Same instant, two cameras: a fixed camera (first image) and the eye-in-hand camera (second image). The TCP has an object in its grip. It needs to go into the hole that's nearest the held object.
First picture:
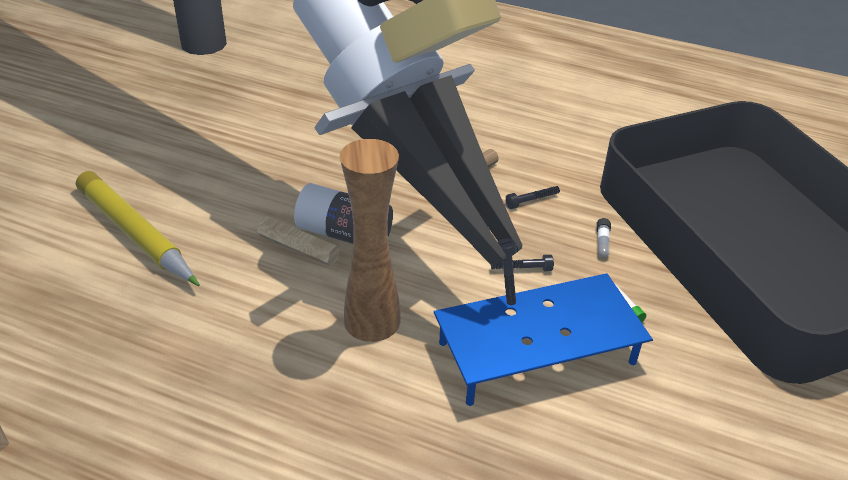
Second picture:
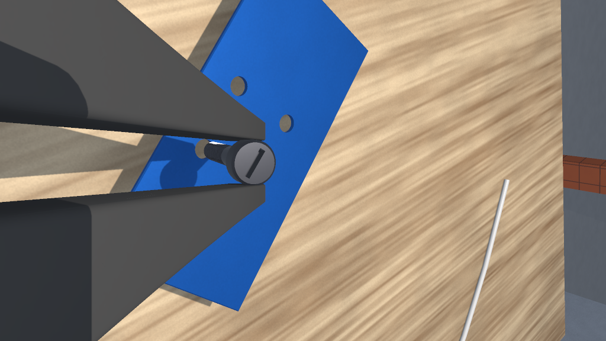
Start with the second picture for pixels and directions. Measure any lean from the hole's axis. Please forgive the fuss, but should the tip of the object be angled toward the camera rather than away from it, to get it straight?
Yes
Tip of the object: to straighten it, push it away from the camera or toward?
Toward
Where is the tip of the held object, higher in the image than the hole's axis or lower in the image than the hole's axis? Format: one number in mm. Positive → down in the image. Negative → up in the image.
-0.1
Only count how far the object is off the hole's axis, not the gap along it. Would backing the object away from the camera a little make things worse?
No
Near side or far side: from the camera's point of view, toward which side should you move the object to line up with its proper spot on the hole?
Far side
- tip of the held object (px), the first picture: (511, 302)
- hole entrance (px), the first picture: (510, 311)
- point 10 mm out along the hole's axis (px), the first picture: (512, 299)
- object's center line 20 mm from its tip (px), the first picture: (508, 274)
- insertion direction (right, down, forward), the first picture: [-0.03, 0.74, 0.67]
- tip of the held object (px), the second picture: (212, 150)
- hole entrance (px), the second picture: (204, 149)
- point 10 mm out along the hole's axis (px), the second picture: (219, 152)
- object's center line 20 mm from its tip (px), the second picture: (229, 155)
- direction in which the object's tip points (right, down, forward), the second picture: [-0.41, -0.10, 0.91]
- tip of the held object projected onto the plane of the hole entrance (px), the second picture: (202, 148)
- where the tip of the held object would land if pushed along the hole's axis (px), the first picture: (510, 310)
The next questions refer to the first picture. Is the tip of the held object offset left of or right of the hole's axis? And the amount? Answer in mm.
0.4 mm left
